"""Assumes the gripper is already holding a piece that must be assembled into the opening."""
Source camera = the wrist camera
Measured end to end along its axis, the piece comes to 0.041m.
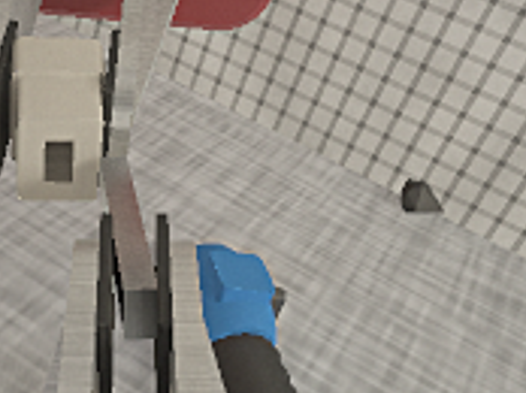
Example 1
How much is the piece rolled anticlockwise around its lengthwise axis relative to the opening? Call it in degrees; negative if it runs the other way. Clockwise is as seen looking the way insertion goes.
6
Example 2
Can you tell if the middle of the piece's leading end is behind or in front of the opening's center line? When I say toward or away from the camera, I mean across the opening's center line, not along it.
behind
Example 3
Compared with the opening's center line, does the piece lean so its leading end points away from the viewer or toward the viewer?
away
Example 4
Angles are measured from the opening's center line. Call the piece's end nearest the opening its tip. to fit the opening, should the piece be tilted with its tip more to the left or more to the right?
right
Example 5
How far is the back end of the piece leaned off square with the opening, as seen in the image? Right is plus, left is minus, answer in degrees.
2°
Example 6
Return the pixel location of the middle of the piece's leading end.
(113, 178)
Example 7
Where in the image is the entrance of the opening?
(58, 161)
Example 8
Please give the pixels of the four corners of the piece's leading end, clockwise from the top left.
(99, 158), (126, 156), (127, 199), (101, 201)
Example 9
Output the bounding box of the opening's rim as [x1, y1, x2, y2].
[43, 140, 74, 182]
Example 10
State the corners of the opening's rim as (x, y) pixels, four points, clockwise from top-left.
(44, 140), (74, 141), (71, 182), (43, 181)
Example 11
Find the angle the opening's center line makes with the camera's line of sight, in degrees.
37°
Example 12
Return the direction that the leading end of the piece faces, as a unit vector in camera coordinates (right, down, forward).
[-0.06, -0.53, 0.85]
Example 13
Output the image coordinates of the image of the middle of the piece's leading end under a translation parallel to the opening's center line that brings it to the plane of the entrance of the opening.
(113, 174)
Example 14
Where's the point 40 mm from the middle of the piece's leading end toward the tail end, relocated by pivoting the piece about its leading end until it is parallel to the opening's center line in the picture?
(132, 345)
